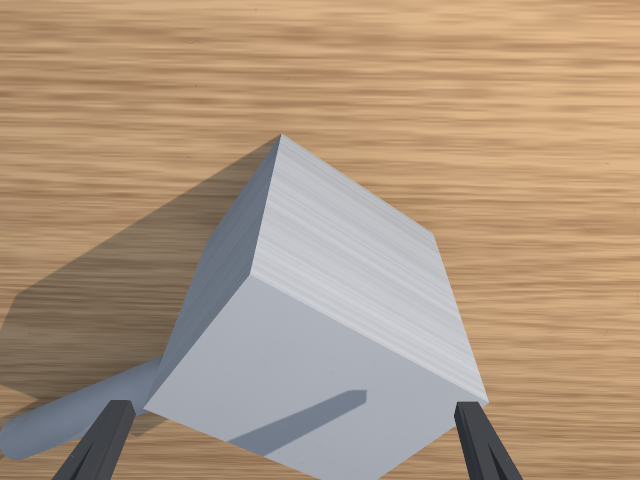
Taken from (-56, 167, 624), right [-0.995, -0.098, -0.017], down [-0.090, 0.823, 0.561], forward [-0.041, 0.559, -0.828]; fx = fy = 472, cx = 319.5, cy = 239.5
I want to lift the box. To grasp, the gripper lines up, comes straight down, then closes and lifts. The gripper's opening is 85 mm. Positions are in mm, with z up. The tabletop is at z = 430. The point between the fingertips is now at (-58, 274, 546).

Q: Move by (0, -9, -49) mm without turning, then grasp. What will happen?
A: It slips out of the fingers as they lift.
